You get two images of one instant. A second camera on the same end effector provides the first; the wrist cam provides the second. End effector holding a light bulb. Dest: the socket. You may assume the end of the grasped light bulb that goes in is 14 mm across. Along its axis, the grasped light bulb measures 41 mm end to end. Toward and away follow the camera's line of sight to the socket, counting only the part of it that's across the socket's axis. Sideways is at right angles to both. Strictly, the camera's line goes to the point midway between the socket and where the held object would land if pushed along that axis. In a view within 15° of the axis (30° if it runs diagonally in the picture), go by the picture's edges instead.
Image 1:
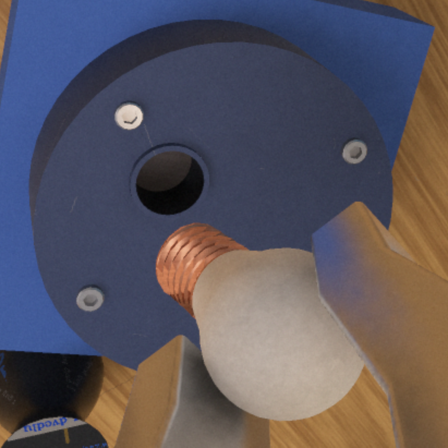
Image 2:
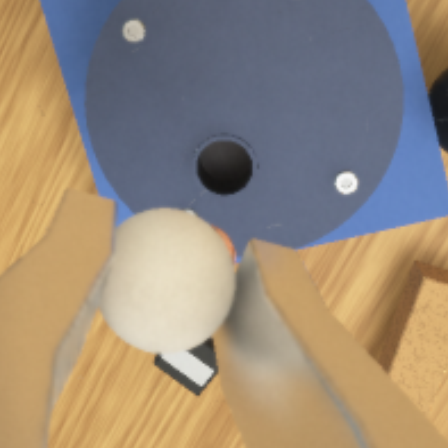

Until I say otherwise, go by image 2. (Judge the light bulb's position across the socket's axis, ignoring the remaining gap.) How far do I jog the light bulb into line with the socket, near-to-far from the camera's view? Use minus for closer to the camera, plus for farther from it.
-7 mm

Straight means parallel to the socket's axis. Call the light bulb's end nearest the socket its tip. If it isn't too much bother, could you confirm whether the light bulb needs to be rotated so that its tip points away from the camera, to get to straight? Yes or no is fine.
No

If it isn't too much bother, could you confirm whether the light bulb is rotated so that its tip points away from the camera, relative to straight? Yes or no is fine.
Yes

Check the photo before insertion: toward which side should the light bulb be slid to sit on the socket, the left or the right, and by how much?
The right, 1 mm

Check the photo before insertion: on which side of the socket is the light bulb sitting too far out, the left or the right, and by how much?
The left, 1 mm

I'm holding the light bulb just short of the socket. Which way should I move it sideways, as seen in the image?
Right.

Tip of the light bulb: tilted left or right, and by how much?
Right by 12°
